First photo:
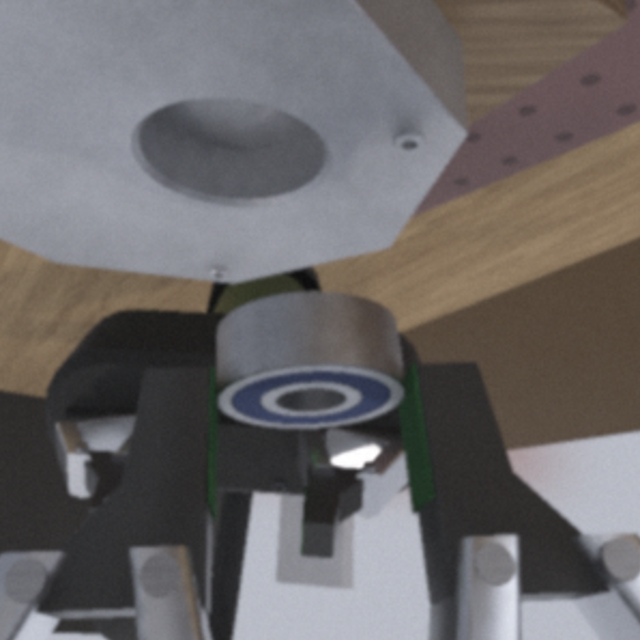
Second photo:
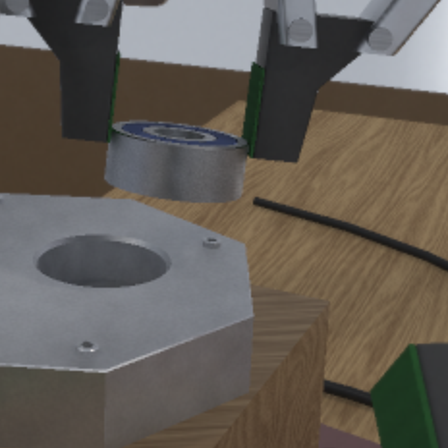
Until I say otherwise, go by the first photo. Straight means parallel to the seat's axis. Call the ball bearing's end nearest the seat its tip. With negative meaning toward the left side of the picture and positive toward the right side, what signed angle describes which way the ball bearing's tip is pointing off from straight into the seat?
-6°
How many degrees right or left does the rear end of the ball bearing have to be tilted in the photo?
6° left.
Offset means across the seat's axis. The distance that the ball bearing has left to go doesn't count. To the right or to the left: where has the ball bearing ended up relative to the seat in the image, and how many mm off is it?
To the right, 13 mm
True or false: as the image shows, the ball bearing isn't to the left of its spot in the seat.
True
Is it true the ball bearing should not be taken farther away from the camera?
Yes
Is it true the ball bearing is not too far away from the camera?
No
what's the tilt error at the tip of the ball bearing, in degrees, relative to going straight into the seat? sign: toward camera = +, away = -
-6°
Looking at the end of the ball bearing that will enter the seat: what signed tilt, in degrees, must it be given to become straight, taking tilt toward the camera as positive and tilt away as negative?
6°
